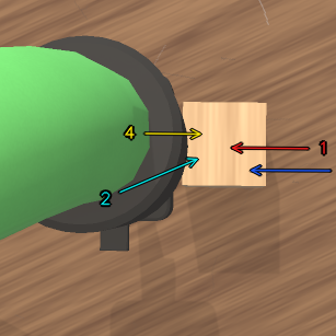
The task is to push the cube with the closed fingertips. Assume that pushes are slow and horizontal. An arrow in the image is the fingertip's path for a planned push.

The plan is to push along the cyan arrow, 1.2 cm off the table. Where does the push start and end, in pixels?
From [119, 192] to [196, 159]

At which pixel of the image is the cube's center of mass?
[223, 146]

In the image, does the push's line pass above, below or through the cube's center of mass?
Through it

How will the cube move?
It slides along with almost no turn.
